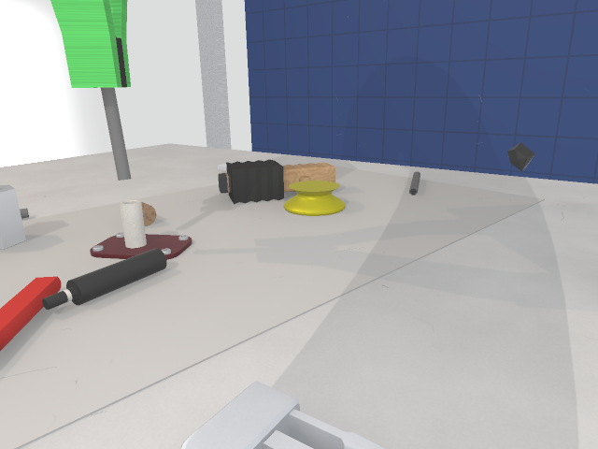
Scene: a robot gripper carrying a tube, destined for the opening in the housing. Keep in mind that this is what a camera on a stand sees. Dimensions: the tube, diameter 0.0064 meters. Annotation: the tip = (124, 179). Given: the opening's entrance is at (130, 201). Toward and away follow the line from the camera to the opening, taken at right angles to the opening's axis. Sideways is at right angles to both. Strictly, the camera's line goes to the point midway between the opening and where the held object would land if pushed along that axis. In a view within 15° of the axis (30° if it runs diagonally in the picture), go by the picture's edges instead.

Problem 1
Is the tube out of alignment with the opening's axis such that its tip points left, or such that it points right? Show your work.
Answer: Tip at (124, 179)
30 mm back along its center line: (113, 119)
If it were straight, that would be at (116, 119)
The difference has a component of 3.0 px left
At about 2.17 px/mm, that's 3.0 / 2.17 = 1.4 mm
Its top leans asin(1.4 / 30) = 3° that way, so its tip points right
So: right
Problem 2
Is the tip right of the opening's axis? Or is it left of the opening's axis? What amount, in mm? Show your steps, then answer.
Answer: Tip at (124, 179), opening at (130, 201)
Gap along the axis ≈ 12.5 mm
Pushed straight in, it lands at (128, 203)
Its miss has a component of 2.5 px left
Scale that way ≈ 2.05 px/mm
Offset = 2.5 / 2.05 = 1.2 mm
So: 1.2 mm left
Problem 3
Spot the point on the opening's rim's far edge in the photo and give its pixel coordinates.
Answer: (130, 200)
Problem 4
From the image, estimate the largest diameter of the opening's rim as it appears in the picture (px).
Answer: 13
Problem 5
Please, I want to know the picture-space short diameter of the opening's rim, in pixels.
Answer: 3
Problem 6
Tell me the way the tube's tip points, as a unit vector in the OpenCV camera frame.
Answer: [0.12, 0.98, 0.17]
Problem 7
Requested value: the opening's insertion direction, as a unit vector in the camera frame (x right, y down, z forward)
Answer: [0.02, 0.95, 0.30]
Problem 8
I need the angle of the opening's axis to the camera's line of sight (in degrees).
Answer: 77
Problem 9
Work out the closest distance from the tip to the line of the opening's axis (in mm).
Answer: 2.9
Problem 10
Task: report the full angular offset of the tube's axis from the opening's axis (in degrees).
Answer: 10
